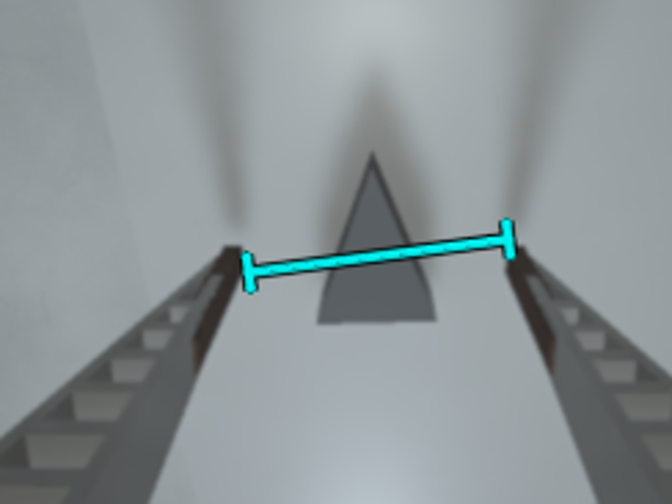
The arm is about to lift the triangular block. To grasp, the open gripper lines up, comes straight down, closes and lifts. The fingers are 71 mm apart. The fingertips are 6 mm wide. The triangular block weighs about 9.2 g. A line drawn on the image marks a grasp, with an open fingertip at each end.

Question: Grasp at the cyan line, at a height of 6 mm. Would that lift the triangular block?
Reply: Yes
